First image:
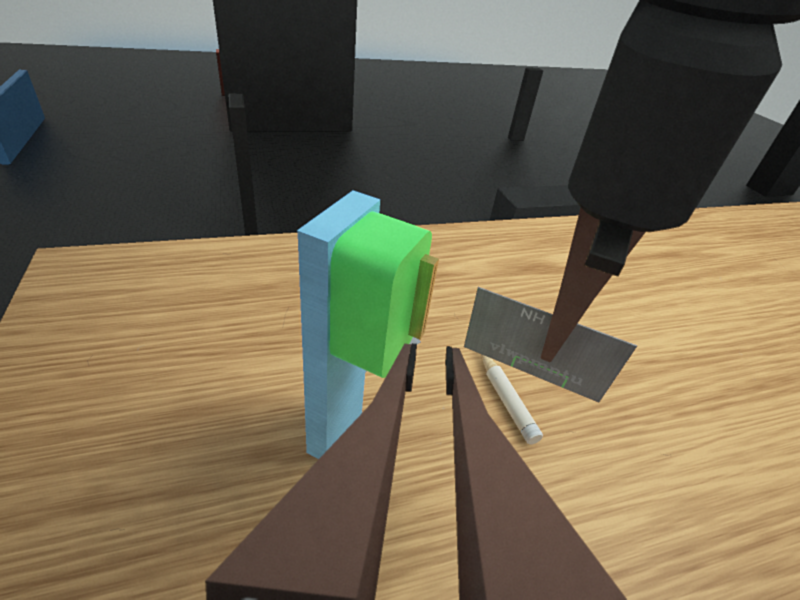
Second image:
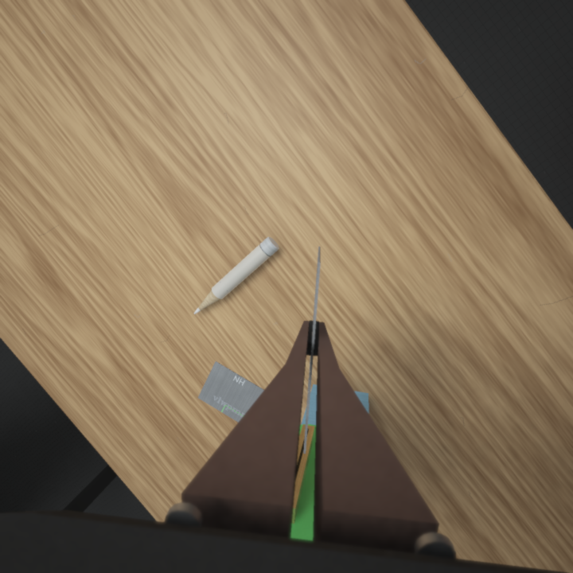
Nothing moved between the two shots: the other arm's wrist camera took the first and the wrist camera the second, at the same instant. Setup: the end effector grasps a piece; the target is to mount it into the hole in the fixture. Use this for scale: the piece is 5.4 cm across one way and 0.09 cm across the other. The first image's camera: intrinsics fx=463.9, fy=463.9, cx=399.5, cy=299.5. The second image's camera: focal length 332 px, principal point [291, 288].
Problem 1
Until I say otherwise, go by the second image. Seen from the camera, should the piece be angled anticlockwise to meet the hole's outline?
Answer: No
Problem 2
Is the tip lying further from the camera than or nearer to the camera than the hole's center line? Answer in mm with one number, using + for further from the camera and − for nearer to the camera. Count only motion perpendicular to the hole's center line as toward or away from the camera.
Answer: -1.3
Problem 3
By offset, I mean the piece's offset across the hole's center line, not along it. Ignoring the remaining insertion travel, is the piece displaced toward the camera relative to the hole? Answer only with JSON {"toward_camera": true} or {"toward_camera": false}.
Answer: {"toward_camera": true}
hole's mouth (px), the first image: [429, 301]
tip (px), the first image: [470, 318]
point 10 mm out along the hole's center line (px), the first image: [443, 307]
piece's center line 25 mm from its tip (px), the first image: [510, 334]
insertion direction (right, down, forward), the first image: [-0.89, -0.36, 0.28]
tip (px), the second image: [306, 416]
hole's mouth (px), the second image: [299, 459]
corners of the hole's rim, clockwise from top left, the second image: [306, 429], [308, 429], [290, 499], [287, 499]
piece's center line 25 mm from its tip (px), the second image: [310, 373]
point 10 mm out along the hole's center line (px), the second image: [300, 443]
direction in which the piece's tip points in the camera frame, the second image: [-0.06, 0.97, 0.24]
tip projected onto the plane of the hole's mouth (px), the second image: [303, 461]
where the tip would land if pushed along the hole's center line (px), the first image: [427, 302]
